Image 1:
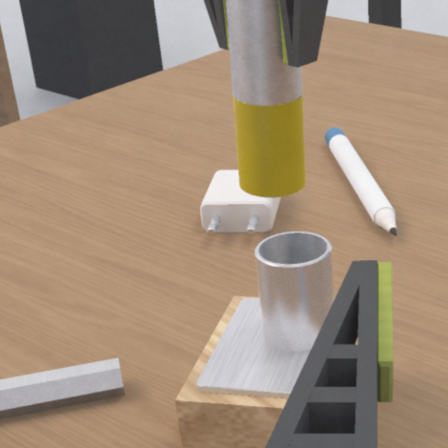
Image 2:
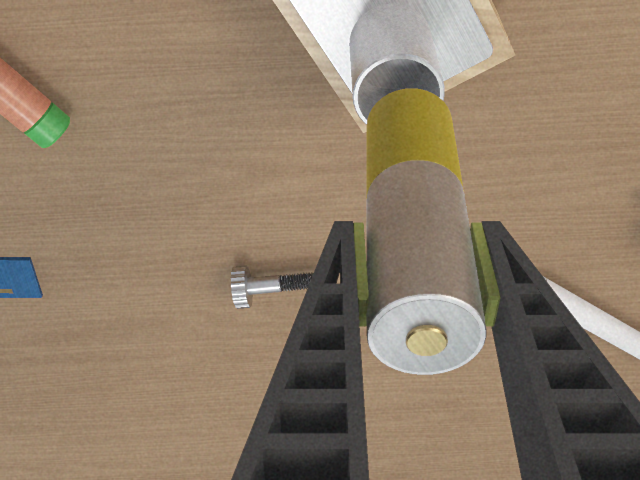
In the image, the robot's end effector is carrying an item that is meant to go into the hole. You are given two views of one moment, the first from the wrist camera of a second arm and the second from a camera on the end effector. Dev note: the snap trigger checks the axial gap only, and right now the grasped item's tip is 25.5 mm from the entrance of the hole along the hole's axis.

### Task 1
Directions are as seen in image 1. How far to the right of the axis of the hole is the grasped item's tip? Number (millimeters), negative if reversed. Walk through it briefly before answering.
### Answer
Tip at (272, 183), hole at (293, 248)
Gap along the axis ≈ 25.5 mm
Pushed straight in, it lands at (278, 255)
Its miss has a component of 15.0 px to the left
Scale that way ≈ 3.03 px/mm
Offset = 15.0 / 3.03 = 5.0 mm
Answer: -5.0
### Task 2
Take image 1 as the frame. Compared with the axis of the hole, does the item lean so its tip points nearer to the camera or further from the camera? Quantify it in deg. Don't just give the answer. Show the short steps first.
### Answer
Tip at (272, 183)
50 mm back along its center line: (264, 28)
If it were straight, that would be at (259, 26)
The difference has a component of 1.6 px nearer to the camera
At about 0.91 px/mm, that's 1.6 / 0.91 = 1.8 mm
Its back end leans asin(1.8 / 50) = 2° that way, so its tip points further from the camera
Answer: 2° further
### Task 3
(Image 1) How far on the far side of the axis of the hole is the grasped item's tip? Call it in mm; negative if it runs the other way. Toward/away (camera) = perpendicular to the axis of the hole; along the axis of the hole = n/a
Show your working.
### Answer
Image 1: tip at (272, 183), hole at (293, 248)
Image 2: tip at (409, 125), hole at (398, 96)
Let g be the gap along the axis, d the offset away from image 1's camera, and s the offset to the right in image 1
s ≈ -5.0 mm
In image 1 it looks 20.7 mm out along the axis: 0.89 g + 0.45 d = 20.7
In image 2 it looks 1.4 mm across the axis (right is positive): 0.59 d - 0.81 s = 1.4
Solving: g = 25.5 mm, d = -4.5 mm
Answer: -4.5
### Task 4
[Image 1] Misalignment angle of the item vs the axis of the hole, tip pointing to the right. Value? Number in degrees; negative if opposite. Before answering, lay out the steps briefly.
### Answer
Tip at (272, 183)
50 mm back along its center line: (264, 28)
If it were straight, that would be at (259, 26)
The difference has a component of 5.2 px to the right
At about 3.45 px/mm, that's 5.2 / 3.45 = 1.5 mm
Its back end leans asin(1.5 / 50) = 2° that way, so its tip points to the left
Answer: -2
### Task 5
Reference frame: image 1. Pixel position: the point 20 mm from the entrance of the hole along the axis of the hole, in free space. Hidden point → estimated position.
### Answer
(288, 193)
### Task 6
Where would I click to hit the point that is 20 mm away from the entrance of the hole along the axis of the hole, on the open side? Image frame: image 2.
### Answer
(404, 135)
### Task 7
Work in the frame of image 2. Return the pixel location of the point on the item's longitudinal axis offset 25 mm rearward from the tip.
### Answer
(414, 185)
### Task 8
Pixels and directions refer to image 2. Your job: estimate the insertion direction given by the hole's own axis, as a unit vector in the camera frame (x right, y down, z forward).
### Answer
[0.00, -0.65, 0.76]
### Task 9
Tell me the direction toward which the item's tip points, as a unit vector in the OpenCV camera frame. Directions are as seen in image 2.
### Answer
[0.05, -0.65, 0.76]
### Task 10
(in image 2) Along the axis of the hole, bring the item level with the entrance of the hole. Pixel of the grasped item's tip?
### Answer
(400, 75)
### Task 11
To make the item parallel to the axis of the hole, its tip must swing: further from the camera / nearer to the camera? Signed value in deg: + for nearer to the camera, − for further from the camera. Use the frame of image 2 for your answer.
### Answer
1
